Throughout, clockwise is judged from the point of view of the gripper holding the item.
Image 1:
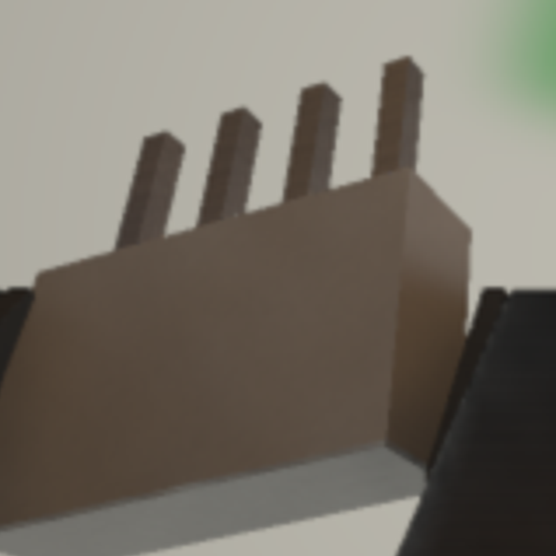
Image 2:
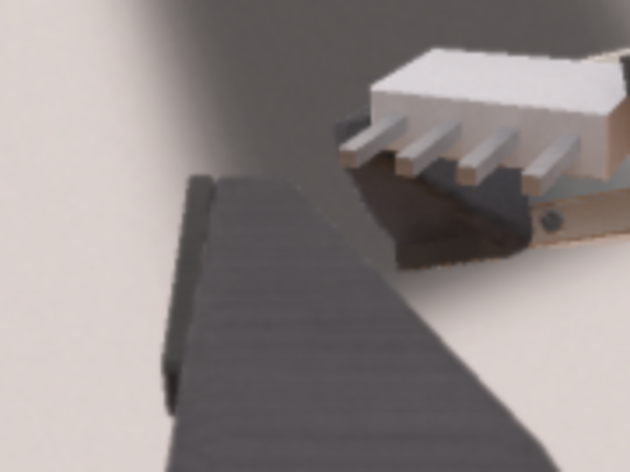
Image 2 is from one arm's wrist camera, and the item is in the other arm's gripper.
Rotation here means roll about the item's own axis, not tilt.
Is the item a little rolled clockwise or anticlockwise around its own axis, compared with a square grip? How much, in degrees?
Anticlockwise, 17.4°
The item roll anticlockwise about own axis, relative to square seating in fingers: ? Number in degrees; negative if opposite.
+17.4
